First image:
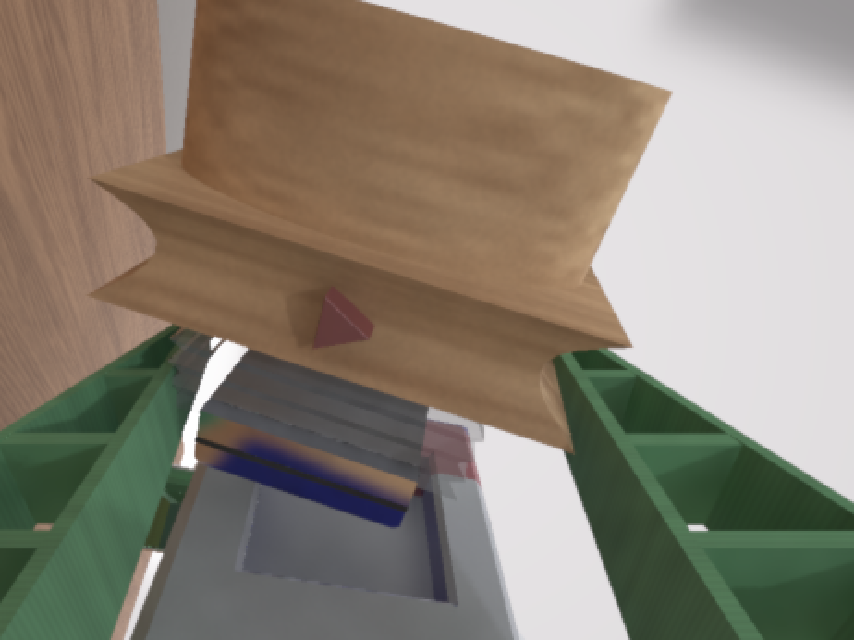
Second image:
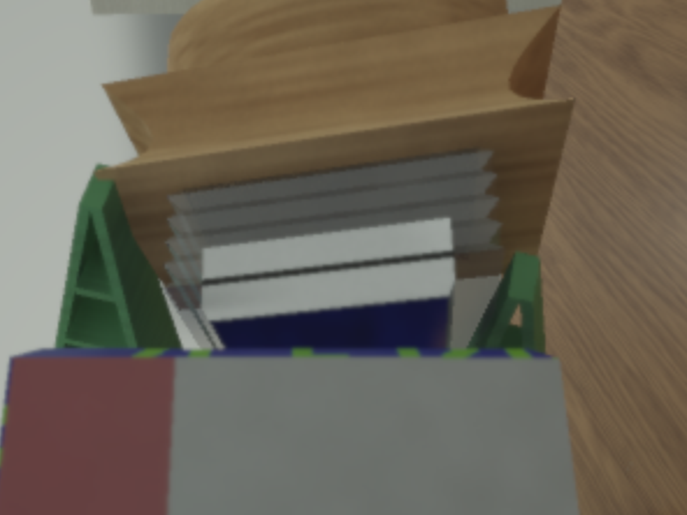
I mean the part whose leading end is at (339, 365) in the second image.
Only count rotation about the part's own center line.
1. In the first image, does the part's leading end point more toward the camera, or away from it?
away
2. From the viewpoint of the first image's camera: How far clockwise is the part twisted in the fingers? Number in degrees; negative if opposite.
11
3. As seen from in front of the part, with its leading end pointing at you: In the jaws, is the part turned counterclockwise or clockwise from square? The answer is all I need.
counterclockwise
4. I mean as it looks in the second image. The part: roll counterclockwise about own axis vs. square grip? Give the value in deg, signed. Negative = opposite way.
11
